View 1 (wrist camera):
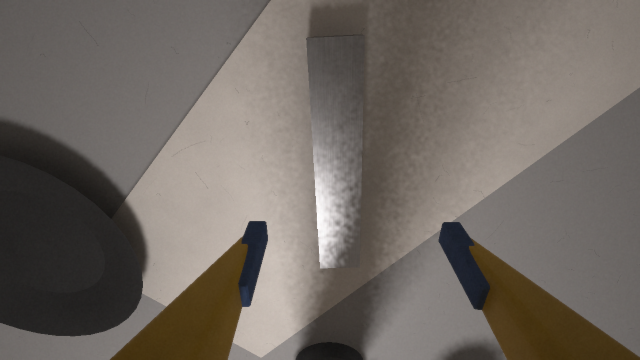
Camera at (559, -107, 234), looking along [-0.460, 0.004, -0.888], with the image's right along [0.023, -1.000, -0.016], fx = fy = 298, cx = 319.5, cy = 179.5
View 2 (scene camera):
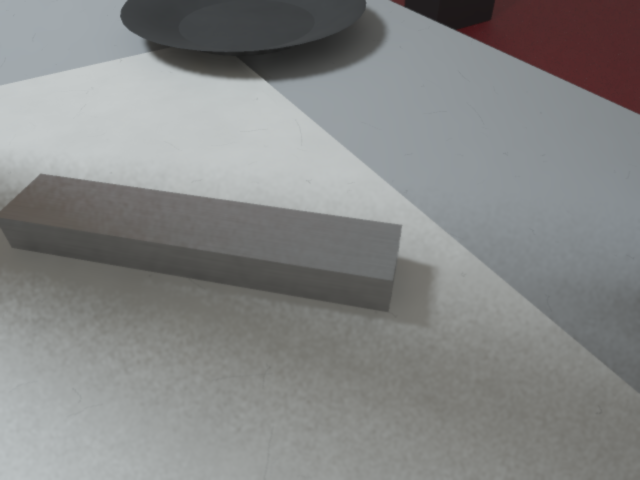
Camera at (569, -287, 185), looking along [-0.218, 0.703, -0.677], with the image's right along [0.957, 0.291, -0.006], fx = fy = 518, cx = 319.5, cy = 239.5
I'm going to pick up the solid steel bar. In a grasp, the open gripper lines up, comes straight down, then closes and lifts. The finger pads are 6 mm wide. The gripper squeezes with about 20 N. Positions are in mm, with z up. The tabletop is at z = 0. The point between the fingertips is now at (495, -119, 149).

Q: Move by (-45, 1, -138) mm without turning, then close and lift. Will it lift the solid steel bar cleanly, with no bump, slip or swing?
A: Yes

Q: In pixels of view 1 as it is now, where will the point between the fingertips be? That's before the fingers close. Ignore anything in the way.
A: (334, 173)

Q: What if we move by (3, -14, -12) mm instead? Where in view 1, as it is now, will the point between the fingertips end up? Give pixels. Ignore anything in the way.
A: (388, 206)

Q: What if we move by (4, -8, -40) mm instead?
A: (364, 171)

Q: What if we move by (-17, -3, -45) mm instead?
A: (349, 204)

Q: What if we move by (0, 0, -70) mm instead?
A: (342, 154)

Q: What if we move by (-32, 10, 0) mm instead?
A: (322, 295)

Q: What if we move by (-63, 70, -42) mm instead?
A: (216, 272)

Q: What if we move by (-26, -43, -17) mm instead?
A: (444, 258)

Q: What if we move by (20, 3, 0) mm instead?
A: (347, 179)
